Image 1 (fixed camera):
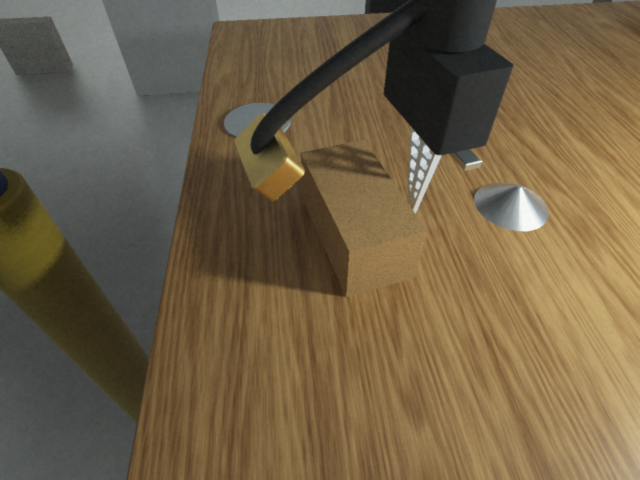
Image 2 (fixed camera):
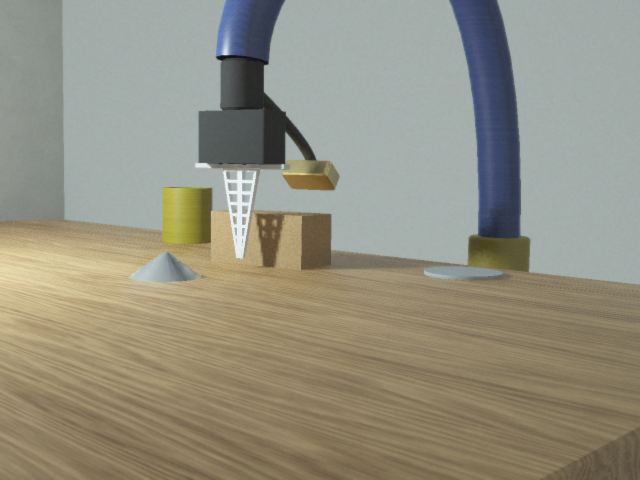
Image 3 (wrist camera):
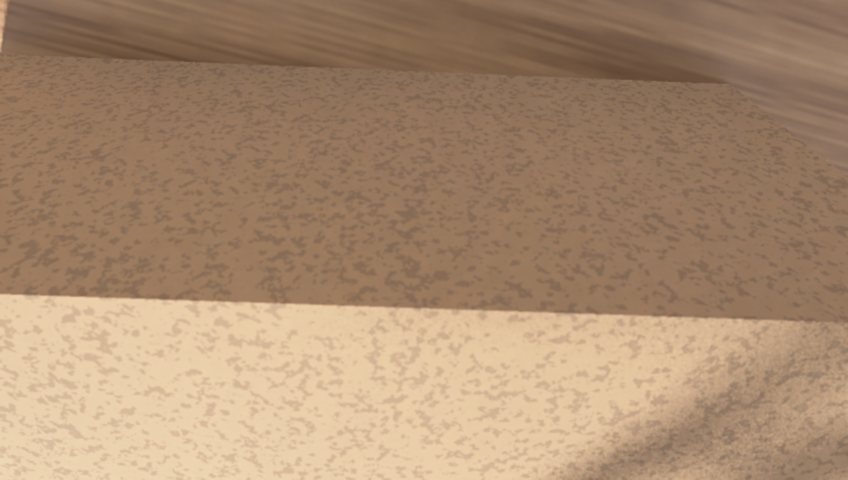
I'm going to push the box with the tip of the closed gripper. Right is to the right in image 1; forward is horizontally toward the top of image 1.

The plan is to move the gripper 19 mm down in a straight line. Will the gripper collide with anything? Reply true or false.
true
